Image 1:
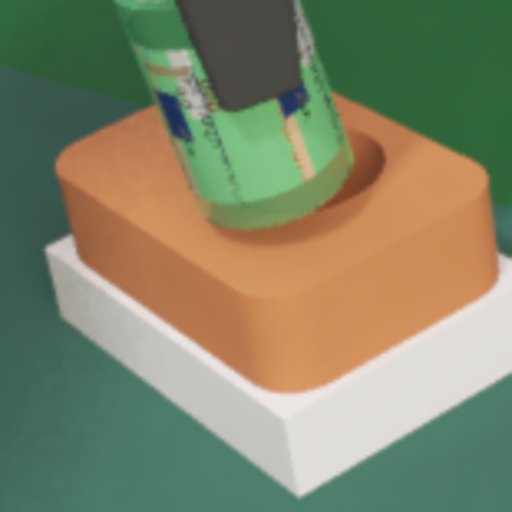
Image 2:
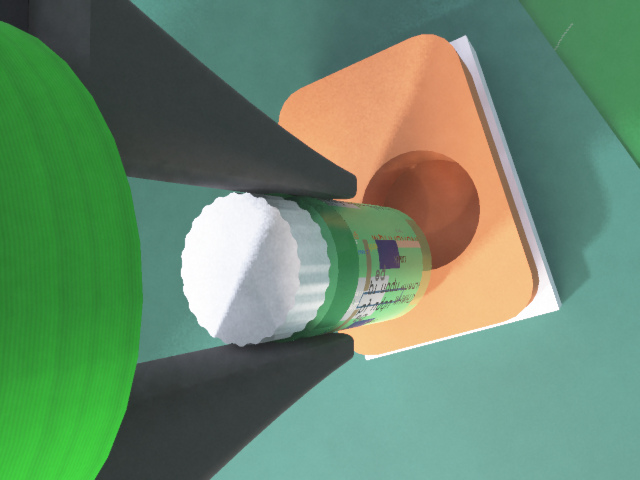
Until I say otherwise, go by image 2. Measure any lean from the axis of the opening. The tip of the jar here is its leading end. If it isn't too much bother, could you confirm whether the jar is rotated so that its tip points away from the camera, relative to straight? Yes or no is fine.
No

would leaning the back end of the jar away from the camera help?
no

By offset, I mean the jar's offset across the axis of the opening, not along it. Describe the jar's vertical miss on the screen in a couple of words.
Too far down

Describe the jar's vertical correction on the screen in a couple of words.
Move it up

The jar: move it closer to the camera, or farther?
Closer

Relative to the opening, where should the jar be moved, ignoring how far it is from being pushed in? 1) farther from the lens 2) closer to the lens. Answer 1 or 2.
2

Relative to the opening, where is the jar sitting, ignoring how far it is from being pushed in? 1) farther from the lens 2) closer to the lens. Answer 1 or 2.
1
